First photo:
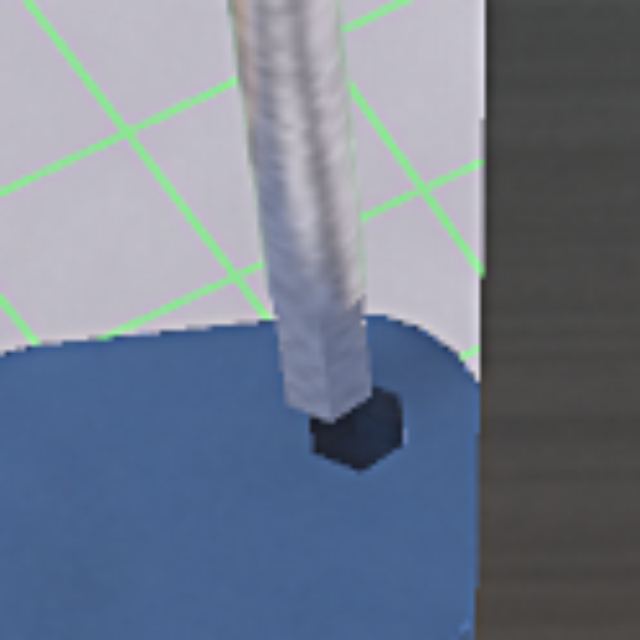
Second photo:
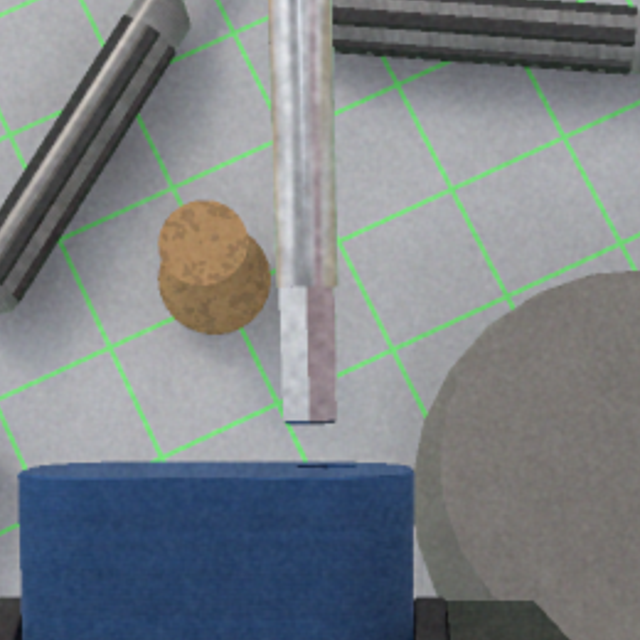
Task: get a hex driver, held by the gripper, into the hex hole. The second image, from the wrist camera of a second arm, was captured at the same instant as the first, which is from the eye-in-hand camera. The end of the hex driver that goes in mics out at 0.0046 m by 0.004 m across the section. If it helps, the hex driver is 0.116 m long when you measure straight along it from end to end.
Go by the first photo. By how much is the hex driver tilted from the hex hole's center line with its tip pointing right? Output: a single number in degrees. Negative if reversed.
1

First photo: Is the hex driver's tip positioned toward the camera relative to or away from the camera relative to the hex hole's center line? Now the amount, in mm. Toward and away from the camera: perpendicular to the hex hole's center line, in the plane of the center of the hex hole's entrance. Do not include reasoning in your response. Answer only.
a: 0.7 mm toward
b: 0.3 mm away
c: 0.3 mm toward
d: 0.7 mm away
d

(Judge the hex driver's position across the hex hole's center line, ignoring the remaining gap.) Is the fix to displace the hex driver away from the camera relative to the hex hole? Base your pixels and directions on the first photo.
No

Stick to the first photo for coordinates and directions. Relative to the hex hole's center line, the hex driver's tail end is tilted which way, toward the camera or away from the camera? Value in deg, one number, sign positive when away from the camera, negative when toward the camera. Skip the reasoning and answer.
-2

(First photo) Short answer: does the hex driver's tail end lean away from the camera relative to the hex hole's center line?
No
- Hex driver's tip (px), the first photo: [328, 380]
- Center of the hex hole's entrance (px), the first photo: [356, 424]
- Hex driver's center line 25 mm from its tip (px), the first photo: [295, 100]
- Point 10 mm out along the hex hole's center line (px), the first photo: [349, 316]
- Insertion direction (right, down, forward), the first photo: [-0.01, 0.67, 0.74]
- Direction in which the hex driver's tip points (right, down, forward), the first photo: [0.01, 0.65, 0.76]
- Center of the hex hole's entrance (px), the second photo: [326, 466]
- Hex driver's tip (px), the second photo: [310, 423]
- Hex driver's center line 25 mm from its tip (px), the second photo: [301, 76]
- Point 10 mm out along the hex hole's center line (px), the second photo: [326, 330]
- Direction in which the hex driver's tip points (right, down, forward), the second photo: [0.02, 0.99, 0.17]
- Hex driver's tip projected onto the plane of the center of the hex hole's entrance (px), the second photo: [311, 465]
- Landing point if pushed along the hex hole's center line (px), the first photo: [330, 414]
